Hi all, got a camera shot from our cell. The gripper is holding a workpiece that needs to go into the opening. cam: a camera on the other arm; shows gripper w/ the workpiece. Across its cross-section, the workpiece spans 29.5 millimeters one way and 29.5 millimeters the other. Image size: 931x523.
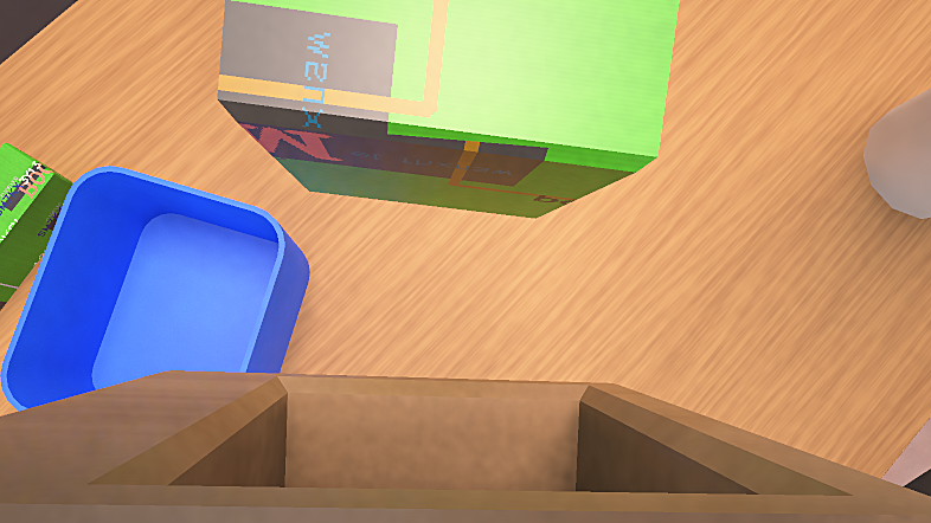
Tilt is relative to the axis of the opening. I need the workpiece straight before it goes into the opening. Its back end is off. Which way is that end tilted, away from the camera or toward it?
Toward the camera.
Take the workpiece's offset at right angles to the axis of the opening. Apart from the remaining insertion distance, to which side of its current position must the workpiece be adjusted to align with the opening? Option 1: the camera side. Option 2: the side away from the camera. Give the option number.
1
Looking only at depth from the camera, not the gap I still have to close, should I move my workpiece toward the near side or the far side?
Toward the near side.
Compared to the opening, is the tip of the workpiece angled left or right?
Left.
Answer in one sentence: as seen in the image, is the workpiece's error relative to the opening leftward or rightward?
Its error is leftward.
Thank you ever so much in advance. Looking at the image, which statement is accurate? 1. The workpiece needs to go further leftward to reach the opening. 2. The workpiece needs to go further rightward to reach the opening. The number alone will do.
2
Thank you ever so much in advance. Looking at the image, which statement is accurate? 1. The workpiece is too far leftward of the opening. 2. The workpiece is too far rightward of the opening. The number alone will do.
1
